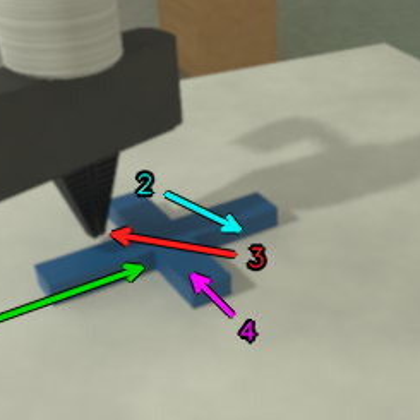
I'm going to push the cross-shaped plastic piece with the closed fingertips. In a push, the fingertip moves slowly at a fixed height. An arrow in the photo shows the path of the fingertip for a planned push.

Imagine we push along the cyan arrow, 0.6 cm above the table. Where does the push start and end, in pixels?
From [167, 194] to [238, 229]

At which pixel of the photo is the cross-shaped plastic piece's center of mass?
[164, 244]

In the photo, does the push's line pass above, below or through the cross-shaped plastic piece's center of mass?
Above it

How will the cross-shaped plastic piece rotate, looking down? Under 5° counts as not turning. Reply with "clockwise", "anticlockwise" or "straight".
clockwise
